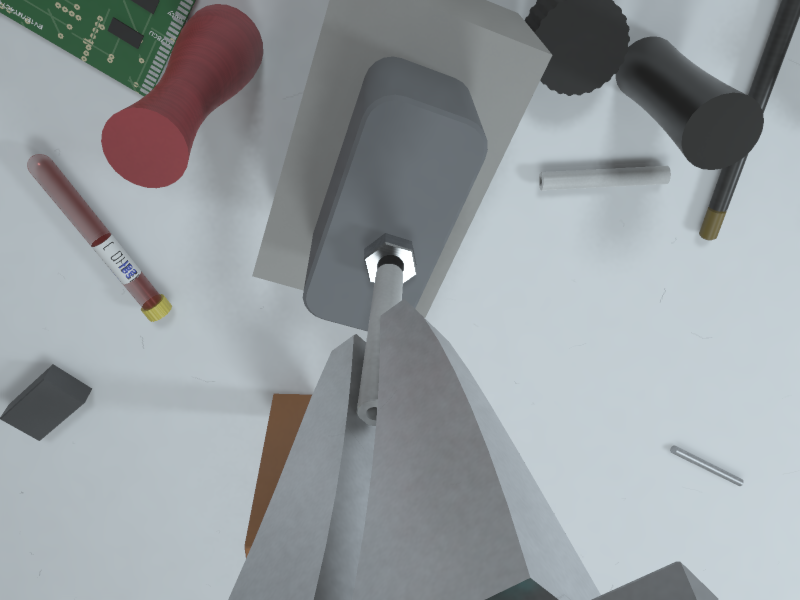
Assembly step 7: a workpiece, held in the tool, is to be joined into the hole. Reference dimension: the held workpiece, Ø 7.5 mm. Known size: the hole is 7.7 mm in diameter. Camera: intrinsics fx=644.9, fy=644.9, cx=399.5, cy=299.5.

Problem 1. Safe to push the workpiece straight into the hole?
No. Swing the workpiece's back end 4 degrees right, pivoting on its leading end. Shift the workpiece 1 mm away from the camera. Then guide it straight in.
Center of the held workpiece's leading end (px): (389, 275)
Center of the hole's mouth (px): (390, 266)
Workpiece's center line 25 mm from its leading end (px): (383, 333)
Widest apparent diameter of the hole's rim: 28 px
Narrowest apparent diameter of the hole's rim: 23 px
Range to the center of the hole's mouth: 17.7 cm
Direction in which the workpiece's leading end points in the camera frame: [0.04, -0.57, 0.82]
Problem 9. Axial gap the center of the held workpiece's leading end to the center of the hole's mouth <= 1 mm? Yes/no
No
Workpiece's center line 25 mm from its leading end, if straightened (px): (390, 333)
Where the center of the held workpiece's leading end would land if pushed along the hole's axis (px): (389, 265)
